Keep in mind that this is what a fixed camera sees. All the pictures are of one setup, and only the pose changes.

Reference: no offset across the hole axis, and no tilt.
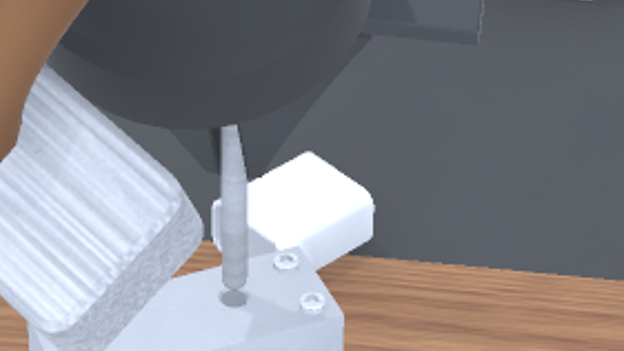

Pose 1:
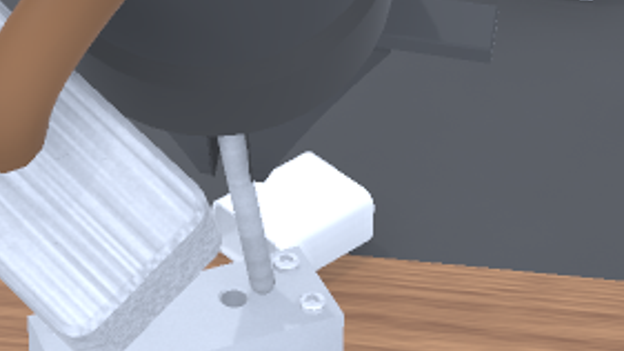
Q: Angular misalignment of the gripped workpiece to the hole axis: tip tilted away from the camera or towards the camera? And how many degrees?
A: 2° towards

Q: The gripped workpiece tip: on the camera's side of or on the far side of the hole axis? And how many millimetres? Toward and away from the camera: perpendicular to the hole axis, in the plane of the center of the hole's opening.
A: 2 mm to the far side
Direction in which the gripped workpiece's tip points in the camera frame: [0.18, 0.85, 0.49]
